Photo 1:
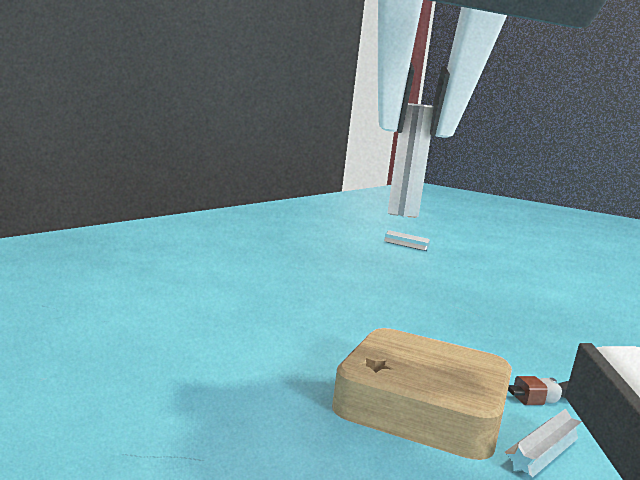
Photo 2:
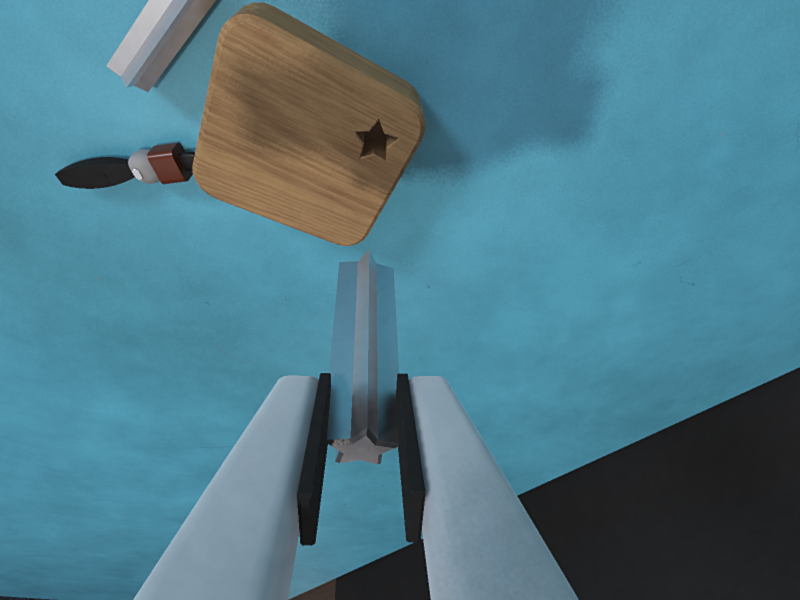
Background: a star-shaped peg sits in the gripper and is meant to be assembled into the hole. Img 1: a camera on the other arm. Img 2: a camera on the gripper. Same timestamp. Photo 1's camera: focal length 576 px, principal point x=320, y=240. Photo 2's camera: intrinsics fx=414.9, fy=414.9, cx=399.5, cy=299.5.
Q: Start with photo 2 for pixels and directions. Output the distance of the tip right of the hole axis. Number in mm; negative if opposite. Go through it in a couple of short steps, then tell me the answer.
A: Tip at x=365, y=270, hole at x=375, y=142
Gap along the axis ≈ 65.3 mm
Pushed straight in, it lands at x=368, y=148
Its miss has a component of 7.8 px left
Scale that way ≈ 2.89 px/mm
Offset = 7.8 / 2.89 = 2.7 mm
So: -2.7

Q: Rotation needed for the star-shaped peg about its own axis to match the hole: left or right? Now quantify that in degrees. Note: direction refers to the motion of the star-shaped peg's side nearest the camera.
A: 1° left

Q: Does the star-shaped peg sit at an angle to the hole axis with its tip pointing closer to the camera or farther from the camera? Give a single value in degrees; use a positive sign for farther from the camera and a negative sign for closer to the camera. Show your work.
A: If it were straight, the star-shaped peg would be seen about 40° from end-on
It's seen about 40° from end-on
Its back end leans 40 - 40 = 0°
So: 0

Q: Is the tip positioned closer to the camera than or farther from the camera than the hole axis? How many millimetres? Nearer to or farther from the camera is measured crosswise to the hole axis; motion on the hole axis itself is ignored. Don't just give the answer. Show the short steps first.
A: Photo 2: tip at x=365, y=270, hole at x=375, y=142
Photo 1: tip at x=402, y=215, hole at x=375, y=364
Let g be the gap along the axis, d the offset away from photo 2's camera, and s the offset to the right in photo 2
s ≈ -2.7 mm
In photo 2 it looks 28.1 mm out along the axis: 0.4 g + 0.92 d + 0.02 s = 28.1
In photo 1 it looks 60.7 mm out along the axis: 0.91 g + 0.4 d - 0.08 s = 60.7
Solving: g = 65.5 mm, d = 2.1 mm
So: 2.1 mm farther
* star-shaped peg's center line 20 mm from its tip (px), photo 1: x=409, y=166
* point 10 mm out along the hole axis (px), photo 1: x=378, y=342
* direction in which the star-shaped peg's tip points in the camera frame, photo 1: [-0.11, 0.97, 0.22]
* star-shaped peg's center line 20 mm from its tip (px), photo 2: x=364, y=334
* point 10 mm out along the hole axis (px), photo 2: x=375, y=155
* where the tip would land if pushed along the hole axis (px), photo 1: x=381, y=362

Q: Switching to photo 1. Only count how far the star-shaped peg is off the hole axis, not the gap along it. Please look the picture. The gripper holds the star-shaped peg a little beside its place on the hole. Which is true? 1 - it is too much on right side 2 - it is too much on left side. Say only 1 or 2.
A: 1

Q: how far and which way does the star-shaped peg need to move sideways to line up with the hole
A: 2.2 mm left
